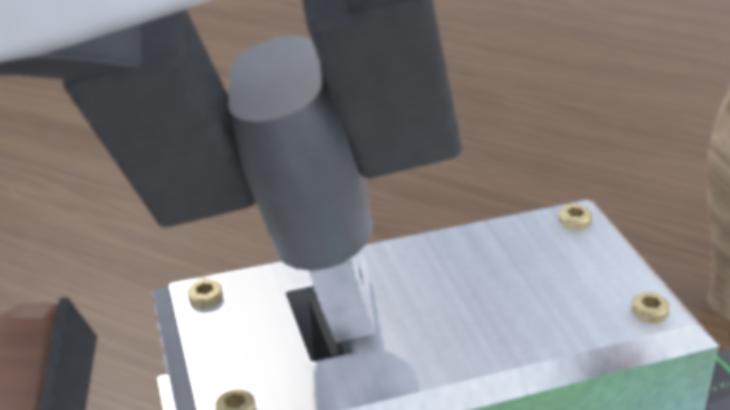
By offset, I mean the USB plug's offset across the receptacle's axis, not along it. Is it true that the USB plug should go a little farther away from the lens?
No
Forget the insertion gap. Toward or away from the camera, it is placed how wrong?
Too far away from the camera
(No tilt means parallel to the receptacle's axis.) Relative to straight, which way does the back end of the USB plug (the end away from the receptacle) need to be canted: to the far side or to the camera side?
Far side
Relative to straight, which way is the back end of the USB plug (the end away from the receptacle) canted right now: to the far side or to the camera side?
Camera side
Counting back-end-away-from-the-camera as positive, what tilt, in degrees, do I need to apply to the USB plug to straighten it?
4 degrees
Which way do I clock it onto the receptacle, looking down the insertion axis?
Counterclockwise
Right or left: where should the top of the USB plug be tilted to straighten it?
right
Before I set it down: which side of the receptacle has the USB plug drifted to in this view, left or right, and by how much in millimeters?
Right, 3.7 millimeters
